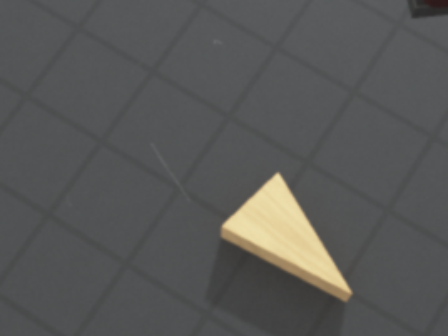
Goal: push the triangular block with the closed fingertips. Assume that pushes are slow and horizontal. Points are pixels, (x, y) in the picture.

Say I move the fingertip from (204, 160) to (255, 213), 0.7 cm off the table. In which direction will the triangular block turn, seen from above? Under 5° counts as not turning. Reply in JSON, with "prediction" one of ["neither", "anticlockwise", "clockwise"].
{"prediction": "neither"}
